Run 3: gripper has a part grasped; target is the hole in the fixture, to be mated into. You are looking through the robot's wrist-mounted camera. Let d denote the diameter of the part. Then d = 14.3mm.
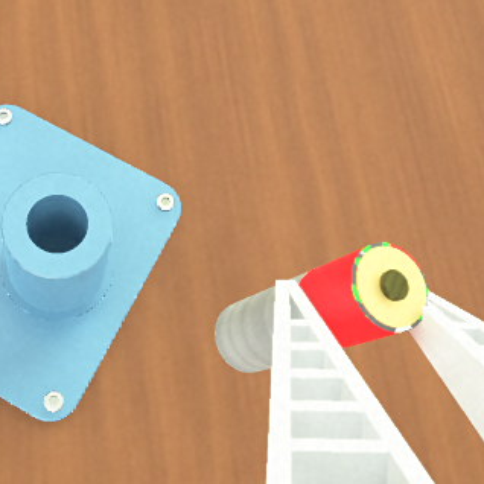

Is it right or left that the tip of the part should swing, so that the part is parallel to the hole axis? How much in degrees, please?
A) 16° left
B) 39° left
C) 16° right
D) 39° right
C
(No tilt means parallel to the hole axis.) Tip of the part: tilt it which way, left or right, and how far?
16° to the right
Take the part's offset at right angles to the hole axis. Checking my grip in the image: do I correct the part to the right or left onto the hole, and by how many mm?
Left, 46.8 mm
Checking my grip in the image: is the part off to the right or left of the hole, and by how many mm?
Right, 46.8 mm
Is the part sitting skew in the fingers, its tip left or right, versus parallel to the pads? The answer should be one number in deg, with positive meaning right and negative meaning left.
-19
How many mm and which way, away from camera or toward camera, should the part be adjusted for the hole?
17.3 mm away from the camera.
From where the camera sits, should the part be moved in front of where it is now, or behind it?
behind
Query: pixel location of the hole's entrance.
(57, 223)
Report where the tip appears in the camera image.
(245, 337)
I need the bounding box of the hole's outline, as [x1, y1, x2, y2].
[26, 194, 88, 253]
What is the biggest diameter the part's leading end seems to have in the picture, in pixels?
72
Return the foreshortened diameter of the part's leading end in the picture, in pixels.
60
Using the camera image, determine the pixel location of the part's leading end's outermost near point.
(237, 370)
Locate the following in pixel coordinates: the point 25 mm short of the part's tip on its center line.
(309, 315)
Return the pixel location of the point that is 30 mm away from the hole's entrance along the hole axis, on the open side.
(57, 174)
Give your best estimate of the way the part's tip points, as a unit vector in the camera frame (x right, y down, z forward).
[-0.33, 0.37, 0.87]
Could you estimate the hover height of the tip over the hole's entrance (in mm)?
18.6
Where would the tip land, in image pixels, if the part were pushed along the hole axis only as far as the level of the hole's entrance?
(229, 355)
